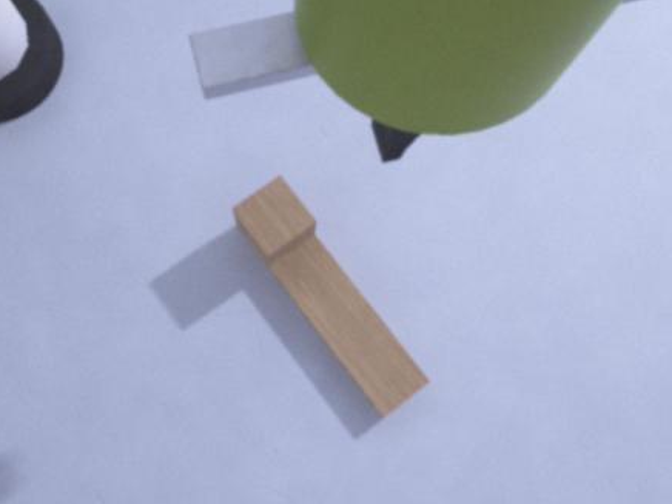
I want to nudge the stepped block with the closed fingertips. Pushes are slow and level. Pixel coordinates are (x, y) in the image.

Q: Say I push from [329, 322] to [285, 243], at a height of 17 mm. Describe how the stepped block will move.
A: It slides along with almost no turn.
